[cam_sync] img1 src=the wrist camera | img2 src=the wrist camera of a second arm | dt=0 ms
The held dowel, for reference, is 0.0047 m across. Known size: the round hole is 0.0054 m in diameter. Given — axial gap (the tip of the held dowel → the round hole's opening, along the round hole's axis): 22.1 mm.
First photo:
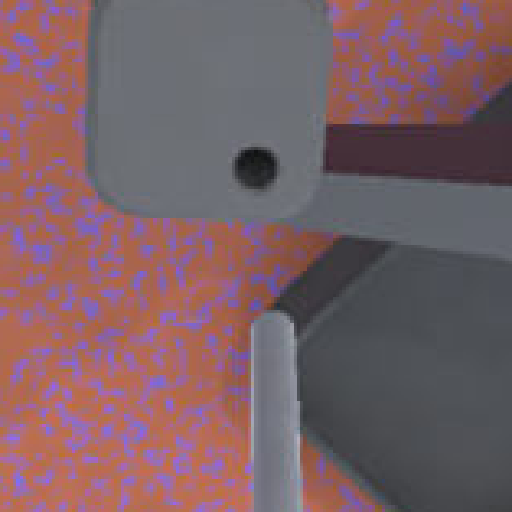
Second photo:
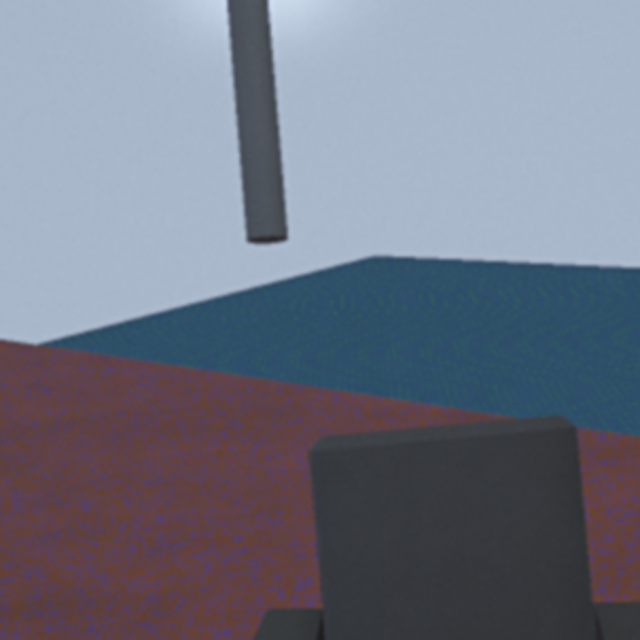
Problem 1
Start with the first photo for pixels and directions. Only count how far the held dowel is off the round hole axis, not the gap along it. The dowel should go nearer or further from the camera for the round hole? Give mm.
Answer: Nearer, 10.1 mm.
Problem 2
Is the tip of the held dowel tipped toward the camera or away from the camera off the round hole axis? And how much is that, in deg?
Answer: away, 0.6 degrees
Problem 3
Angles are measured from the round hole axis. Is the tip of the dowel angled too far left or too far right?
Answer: Too far right
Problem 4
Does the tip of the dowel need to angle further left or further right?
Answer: Further left
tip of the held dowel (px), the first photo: (272, 330)
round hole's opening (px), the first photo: (255, 170)
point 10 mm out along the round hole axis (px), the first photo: (258, 203)
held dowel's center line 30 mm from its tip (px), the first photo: (276, 470)
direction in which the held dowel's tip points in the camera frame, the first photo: [-0.03, -0.44, 0.90]
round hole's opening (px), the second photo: (373, 431)
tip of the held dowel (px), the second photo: (267, 240)
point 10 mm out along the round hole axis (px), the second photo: (365, 343)
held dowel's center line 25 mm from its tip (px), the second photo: (248, 17)
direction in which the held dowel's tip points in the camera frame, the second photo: [0.09, 1.00, -0.03]
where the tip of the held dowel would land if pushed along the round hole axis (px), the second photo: (285, 439)
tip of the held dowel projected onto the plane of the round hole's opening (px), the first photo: (265, 247)
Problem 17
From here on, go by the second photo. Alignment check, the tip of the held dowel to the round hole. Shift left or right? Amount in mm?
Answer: right, 9.8 mm
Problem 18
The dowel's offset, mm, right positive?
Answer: -9.8 mm
